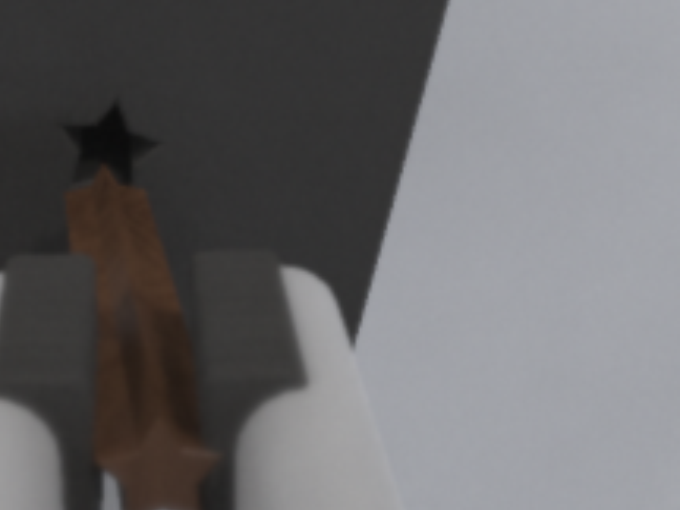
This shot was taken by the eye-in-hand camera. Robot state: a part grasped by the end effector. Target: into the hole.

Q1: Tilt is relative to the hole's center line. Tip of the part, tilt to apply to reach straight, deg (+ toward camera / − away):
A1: 6°
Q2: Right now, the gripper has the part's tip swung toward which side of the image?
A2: Left
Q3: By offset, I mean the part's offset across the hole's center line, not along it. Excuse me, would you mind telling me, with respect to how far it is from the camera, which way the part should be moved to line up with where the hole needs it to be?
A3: Nearer the camera
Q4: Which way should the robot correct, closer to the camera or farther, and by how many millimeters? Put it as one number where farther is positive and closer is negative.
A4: -4.2 mm
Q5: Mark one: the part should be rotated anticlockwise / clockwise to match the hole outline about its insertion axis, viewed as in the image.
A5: clockwise
